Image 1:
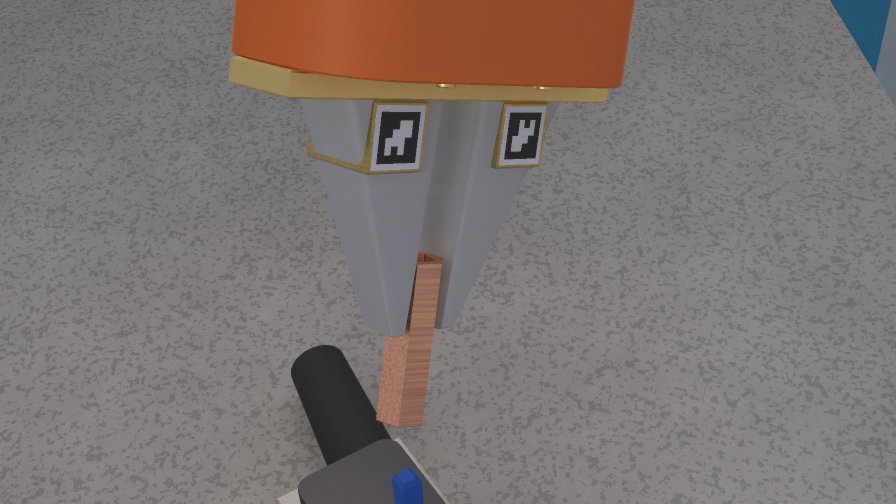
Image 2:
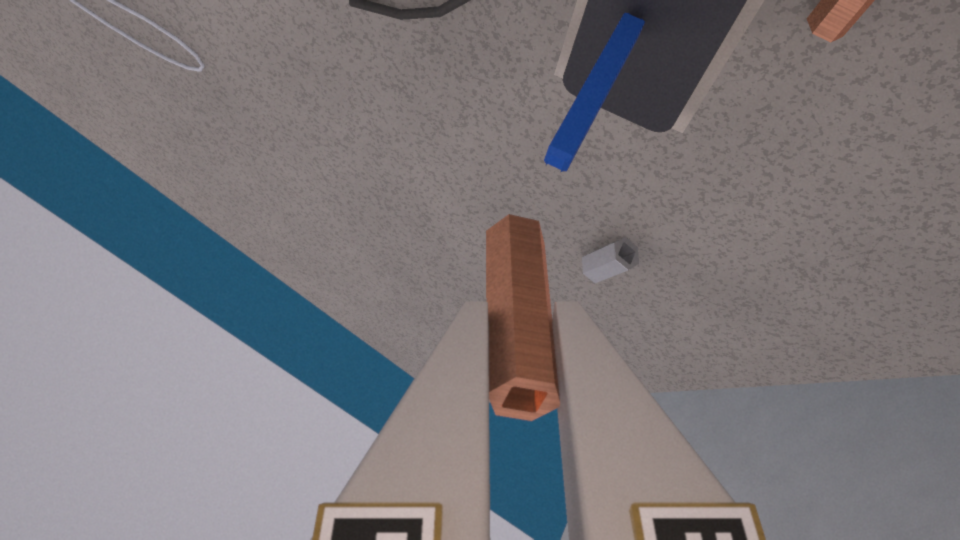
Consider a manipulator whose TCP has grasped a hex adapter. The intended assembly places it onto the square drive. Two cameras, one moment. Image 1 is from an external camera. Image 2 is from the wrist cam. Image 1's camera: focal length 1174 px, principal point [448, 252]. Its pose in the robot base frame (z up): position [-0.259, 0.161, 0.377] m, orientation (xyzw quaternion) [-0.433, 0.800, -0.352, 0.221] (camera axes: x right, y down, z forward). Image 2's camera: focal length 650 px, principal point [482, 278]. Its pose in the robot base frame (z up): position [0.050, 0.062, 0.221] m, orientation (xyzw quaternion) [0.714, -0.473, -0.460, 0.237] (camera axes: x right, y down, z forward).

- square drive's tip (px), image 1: [406, 476]
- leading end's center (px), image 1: [399, 418]
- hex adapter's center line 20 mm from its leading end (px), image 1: [408, 346]
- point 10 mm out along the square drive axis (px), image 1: [403, 453]
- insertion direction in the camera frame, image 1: [0.05, 0.75, 0.65]
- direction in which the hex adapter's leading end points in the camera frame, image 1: [-0.12, 0.96, 0.23]
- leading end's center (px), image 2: [515, 236]
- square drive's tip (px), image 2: [556, 162]
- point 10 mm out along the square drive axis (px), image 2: [539, 191]
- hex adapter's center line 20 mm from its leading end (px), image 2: [519, 301]
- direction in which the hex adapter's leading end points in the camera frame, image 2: [0.00, -0.71, 0.71]
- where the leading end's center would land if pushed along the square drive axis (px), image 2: [556, 162]
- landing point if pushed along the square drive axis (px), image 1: [406, 476]

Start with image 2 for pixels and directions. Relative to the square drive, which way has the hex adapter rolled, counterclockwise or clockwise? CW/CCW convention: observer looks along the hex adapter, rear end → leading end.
clockwise

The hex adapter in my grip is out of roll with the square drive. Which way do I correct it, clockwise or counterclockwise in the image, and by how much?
Counterclockwise, by 4.4°.

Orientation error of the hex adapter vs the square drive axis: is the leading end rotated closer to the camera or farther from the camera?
farther

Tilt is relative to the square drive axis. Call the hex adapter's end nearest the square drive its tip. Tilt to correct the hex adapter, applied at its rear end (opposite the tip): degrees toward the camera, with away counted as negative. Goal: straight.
-21.0°

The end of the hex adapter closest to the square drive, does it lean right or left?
It leans left.
